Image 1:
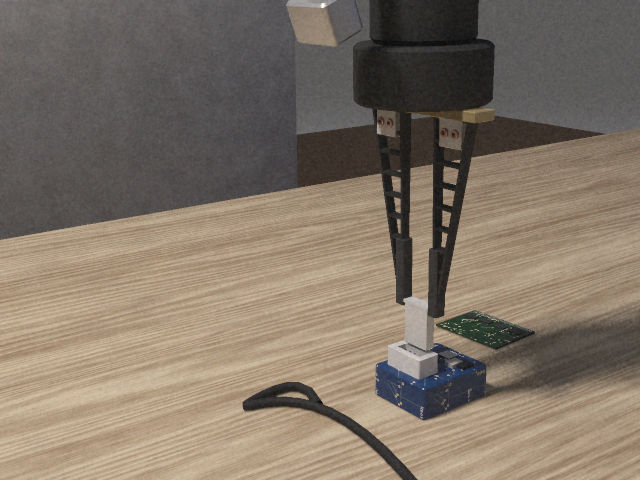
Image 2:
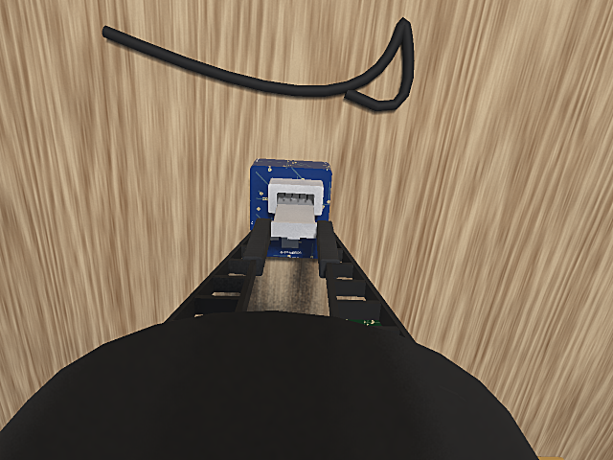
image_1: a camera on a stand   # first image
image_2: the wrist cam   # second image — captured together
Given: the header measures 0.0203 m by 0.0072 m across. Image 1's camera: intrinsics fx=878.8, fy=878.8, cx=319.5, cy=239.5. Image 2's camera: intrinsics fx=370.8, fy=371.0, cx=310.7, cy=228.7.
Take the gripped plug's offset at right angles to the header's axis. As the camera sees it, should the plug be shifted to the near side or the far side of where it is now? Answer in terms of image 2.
the near side
